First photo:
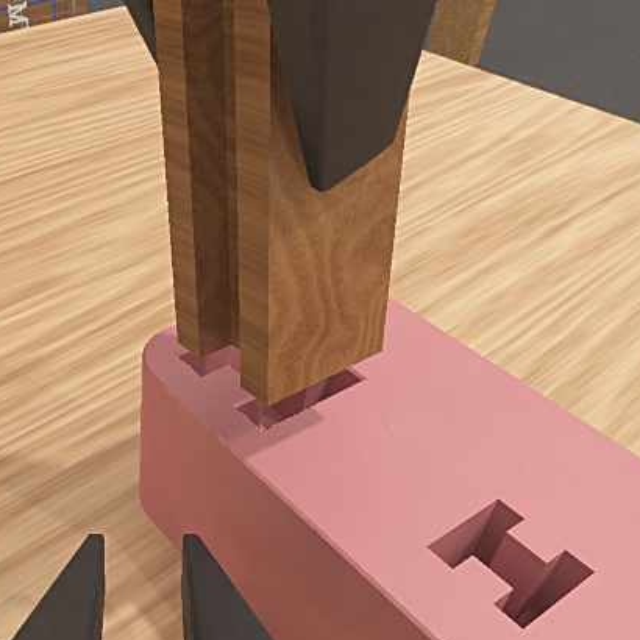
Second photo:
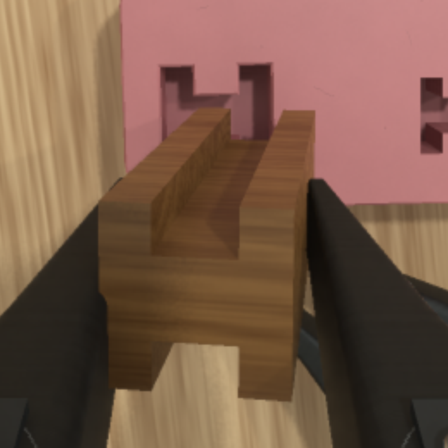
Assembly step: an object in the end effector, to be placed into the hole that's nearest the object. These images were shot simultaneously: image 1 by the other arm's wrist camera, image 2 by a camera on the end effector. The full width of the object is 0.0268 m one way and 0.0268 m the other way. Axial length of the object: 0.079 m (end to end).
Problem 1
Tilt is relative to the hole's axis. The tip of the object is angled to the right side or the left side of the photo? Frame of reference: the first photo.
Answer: It is angled to the right side.
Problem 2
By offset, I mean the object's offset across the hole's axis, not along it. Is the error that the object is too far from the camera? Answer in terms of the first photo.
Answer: No
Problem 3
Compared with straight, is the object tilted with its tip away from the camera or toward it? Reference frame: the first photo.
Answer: It's tilted with its tip toward the camera.
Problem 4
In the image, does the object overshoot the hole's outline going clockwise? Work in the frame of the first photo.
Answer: Yes.
